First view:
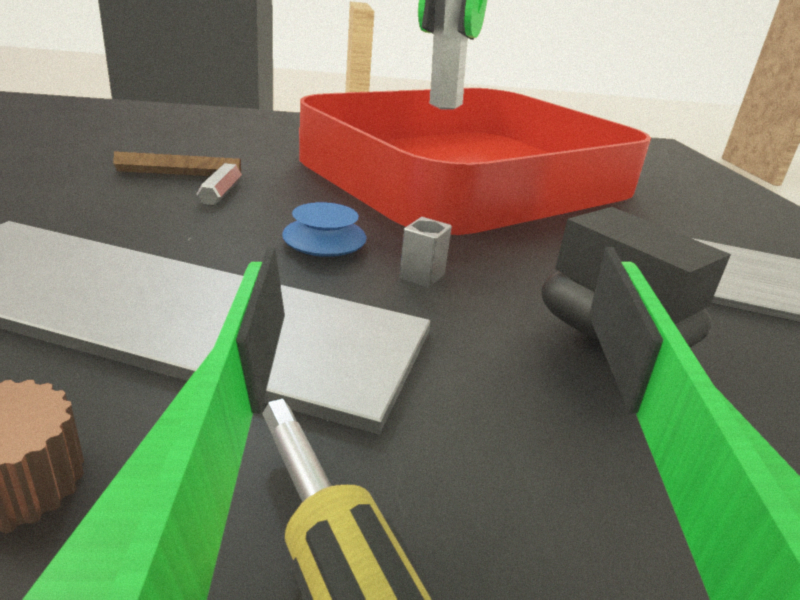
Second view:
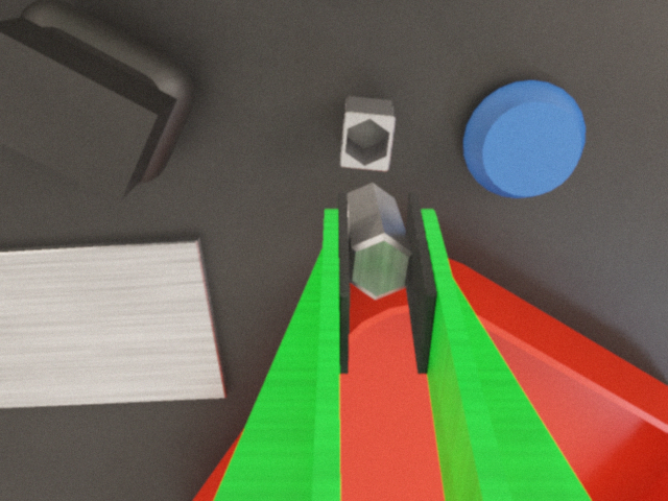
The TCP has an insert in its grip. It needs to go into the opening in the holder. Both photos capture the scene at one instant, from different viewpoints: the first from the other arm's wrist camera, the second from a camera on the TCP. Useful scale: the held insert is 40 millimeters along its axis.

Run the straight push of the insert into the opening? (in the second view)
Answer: No. Swing the insert's back end 2 deg left and 5 deg away from the camera, pivoting on its tip. Shift the insert 2 mm toward the camera. Then push it straight in.
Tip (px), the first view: (445, 105)
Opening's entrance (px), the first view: (428, 226)
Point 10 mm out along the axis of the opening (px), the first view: (431, 205)
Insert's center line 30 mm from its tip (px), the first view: (451, 23)
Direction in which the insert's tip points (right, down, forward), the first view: [-0.03, 0.83, 0.56]
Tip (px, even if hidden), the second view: (368, 208)
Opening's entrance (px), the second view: (367, 142)
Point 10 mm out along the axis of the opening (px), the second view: (367, 151)
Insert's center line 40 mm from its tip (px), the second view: (380, 268)
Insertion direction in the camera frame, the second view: [0.04, -0.42, 0.91]
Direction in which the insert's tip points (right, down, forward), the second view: [0.00, -0.33, 0.94]
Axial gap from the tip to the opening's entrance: 51 mm
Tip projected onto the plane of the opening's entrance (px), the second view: (366, 149)
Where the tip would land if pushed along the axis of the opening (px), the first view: (430, 225)
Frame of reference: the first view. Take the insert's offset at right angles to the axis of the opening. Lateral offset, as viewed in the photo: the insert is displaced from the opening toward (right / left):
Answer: Right
